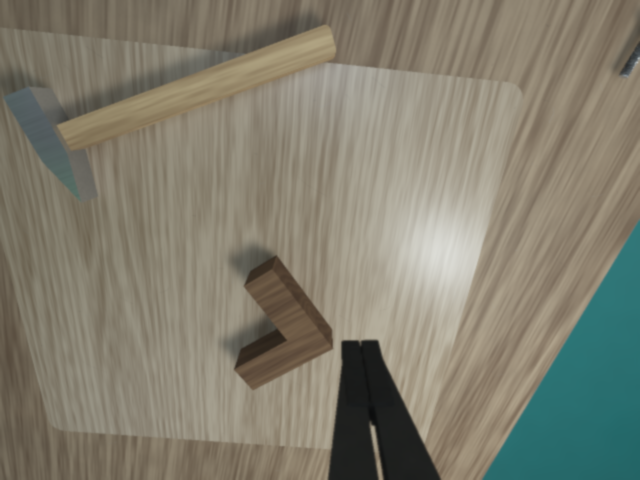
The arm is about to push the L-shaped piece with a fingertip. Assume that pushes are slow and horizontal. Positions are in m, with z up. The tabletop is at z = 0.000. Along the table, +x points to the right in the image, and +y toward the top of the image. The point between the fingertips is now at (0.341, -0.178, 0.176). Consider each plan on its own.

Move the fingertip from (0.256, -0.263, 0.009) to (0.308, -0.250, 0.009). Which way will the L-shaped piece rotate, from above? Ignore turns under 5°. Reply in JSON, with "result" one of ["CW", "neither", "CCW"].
{"result": "CW"}

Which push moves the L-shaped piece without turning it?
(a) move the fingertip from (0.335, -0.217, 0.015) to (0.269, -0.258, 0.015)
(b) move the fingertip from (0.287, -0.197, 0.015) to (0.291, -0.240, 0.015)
(b)

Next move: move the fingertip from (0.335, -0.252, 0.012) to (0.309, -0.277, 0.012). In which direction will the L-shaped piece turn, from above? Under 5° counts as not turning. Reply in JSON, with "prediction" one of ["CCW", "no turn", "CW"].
{"prediction": "no turn"}

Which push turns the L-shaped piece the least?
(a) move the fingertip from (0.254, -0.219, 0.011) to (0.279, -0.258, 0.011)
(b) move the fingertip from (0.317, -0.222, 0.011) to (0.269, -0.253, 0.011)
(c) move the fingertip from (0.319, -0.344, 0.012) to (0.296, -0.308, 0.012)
(a)

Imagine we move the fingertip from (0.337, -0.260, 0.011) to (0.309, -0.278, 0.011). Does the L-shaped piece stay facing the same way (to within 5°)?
Yes

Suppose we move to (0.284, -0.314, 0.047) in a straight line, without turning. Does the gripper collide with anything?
No.
